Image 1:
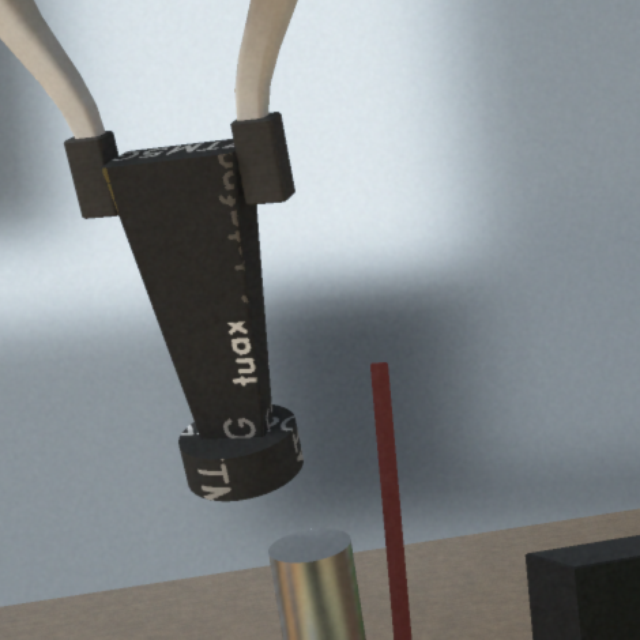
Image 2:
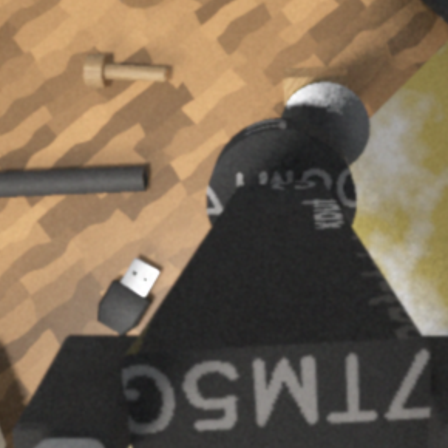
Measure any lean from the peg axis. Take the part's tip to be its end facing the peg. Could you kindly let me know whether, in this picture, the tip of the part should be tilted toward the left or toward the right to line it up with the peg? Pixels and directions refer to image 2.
The tip should be tilted toward the right.

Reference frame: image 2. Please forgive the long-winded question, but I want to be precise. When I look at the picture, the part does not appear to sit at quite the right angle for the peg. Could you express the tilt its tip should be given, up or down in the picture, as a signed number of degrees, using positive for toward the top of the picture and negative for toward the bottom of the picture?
-9°

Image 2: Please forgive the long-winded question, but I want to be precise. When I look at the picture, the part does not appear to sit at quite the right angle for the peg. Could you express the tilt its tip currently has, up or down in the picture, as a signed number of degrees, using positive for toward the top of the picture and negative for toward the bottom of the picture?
+9°

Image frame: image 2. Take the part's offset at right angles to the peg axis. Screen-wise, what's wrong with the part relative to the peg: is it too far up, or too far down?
It's too far down on the screen.

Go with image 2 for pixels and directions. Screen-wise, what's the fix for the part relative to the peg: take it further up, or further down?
Take it further up on the screen.

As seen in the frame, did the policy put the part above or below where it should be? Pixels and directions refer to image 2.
Below

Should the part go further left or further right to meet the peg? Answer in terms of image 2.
right

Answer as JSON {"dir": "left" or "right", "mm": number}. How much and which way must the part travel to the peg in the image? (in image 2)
{"dir": "right", "mm": 9.4}
